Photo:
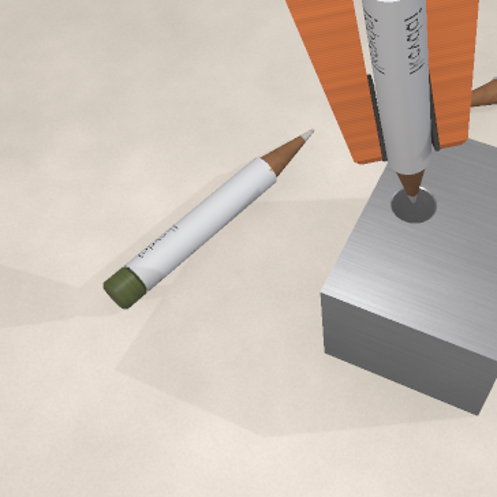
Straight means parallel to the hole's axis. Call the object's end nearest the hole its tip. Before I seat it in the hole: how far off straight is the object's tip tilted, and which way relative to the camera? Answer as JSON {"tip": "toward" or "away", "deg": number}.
{"tip": "away", "deg": 10}

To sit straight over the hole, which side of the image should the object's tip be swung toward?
Left

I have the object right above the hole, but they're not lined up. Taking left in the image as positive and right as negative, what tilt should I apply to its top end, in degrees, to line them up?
-6°
